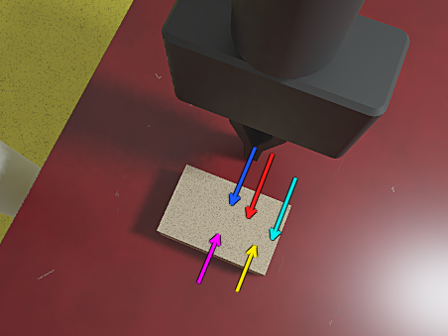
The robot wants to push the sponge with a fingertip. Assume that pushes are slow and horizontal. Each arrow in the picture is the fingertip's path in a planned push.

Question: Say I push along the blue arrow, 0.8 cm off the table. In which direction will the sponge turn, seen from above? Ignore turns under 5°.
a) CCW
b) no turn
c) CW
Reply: b
